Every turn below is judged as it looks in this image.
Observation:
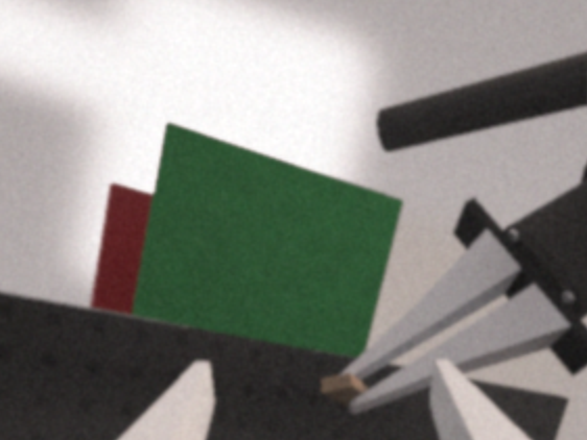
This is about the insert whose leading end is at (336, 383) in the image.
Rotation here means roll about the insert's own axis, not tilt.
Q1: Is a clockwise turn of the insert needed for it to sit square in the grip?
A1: No

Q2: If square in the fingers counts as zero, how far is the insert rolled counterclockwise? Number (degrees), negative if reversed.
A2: -23
